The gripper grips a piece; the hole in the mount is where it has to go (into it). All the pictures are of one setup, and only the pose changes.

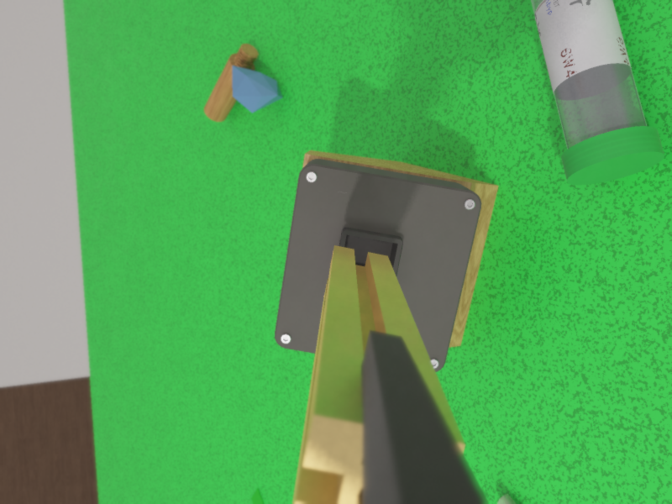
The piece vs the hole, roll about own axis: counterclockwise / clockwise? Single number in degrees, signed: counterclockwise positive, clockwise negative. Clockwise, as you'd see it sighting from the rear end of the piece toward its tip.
-2

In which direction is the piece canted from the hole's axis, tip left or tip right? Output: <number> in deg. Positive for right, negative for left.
-1

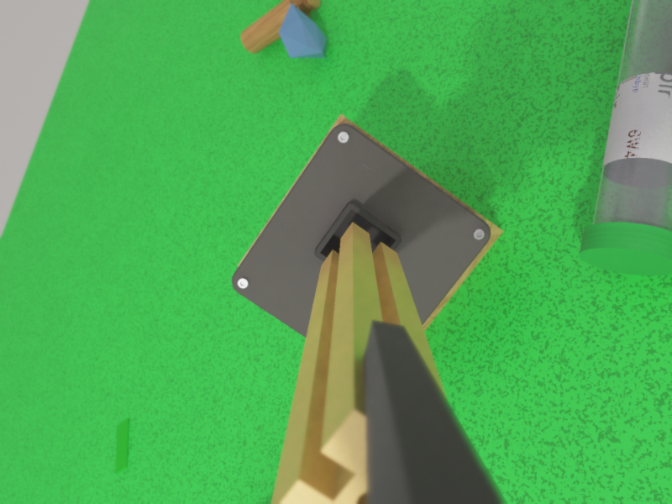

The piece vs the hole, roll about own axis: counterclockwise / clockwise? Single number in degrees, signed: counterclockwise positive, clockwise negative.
0

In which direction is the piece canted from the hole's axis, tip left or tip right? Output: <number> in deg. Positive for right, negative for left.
0

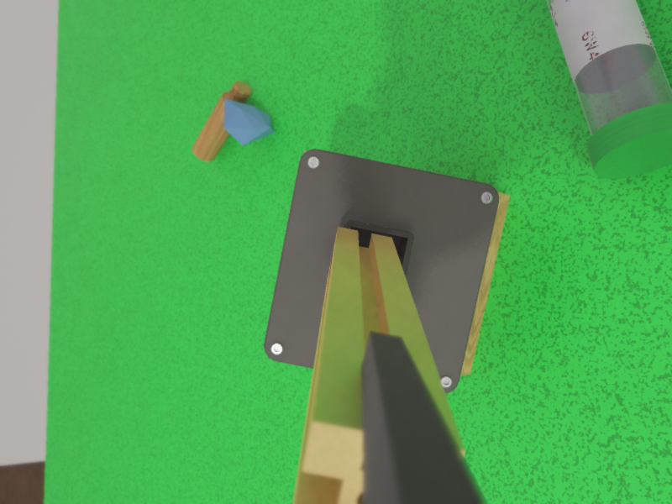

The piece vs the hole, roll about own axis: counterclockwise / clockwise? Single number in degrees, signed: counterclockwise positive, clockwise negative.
0

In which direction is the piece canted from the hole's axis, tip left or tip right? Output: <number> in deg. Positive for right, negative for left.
2

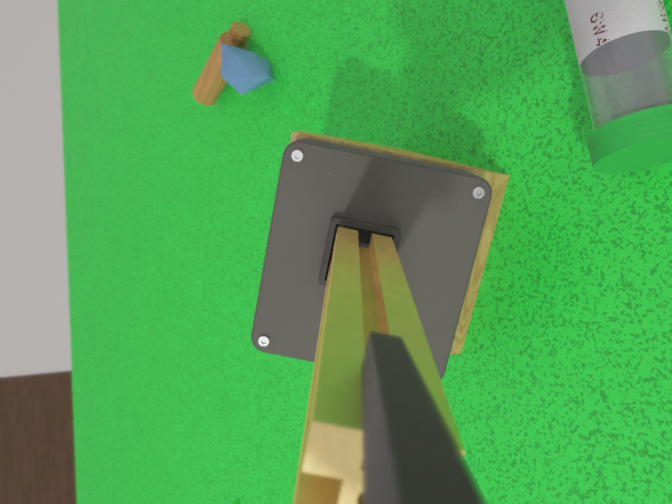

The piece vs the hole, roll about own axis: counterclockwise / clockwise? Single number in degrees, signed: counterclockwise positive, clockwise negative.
0

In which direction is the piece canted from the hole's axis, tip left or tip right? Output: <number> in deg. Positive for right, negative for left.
0

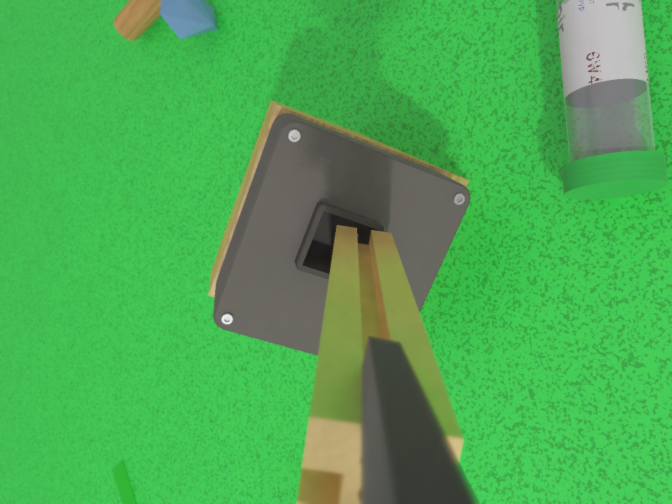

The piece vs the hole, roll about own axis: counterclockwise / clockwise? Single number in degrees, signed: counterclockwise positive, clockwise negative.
13

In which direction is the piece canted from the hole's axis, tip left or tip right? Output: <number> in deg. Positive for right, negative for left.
11

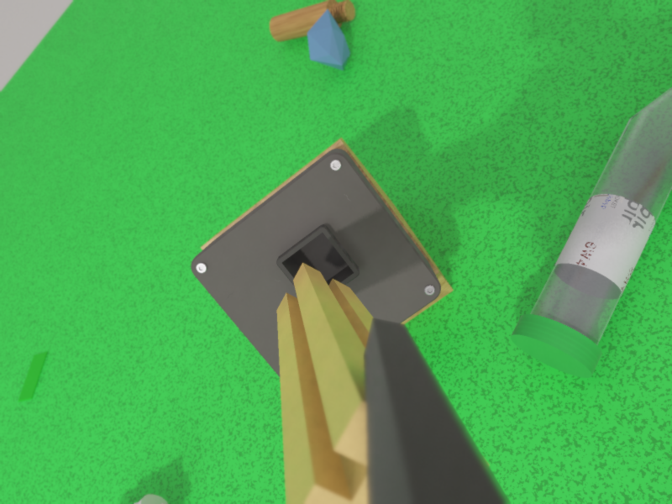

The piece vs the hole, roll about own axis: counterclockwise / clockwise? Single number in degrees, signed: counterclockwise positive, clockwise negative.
23

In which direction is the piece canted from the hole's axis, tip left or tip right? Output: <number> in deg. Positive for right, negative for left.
-6

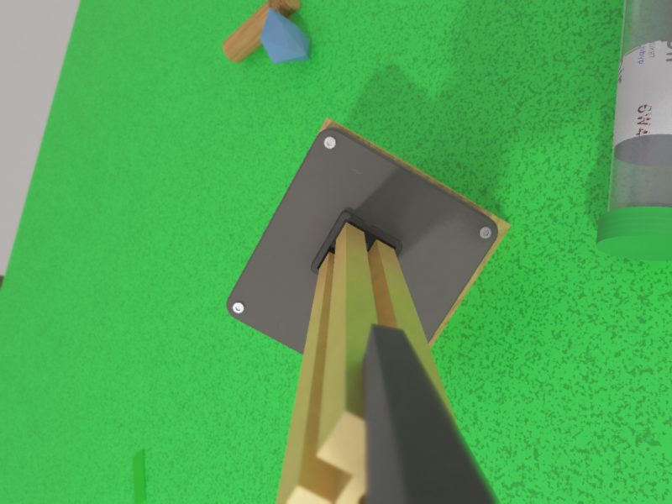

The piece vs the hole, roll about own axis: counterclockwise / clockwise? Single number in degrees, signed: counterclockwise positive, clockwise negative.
0

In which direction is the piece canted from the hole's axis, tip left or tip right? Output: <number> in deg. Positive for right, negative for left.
0

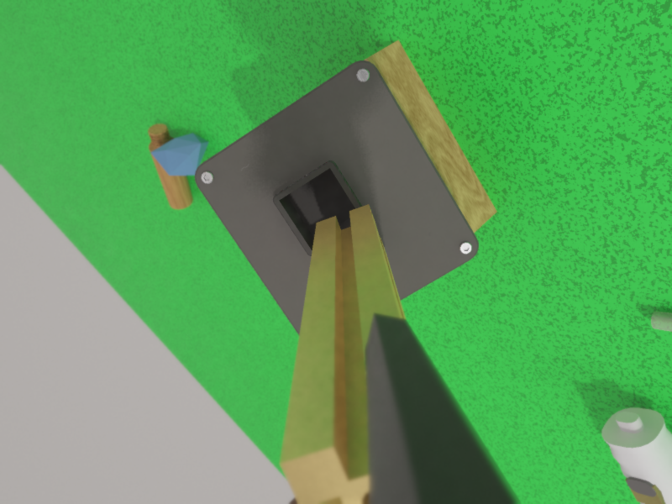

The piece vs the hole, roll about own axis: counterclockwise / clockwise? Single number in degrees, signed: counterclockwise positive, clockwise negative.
-12

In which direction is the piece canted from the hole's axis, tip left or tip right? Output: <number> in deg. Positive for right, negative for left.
-1
